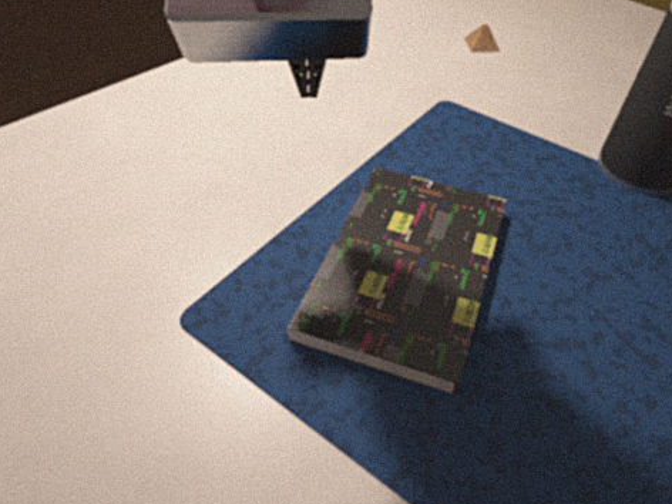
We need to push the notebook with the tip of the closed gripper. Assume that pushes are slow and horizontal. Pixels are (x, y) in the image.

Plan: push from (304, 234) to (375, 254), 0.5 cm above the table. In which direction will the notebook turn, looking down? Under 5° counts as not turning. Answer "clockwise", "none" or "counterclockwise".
none
